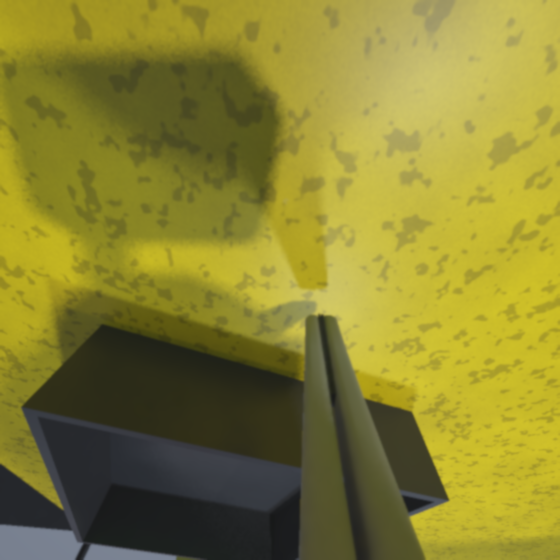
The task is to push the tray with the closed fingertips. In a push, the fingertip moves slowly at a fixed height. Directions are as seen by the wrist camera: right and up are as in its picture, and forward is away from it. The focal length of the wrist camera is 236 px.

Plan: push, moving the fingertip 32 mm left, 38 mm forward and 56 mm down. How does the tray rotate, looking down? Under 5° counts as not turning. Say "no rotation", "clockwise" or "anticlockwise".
no rotation

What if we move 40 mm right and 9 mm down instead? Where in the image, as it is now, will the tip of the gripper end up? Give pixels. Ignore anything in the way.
(436, 346)

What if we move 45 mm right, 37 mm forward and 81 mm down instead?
(398, 468)

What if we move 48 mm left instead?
(181, 319)
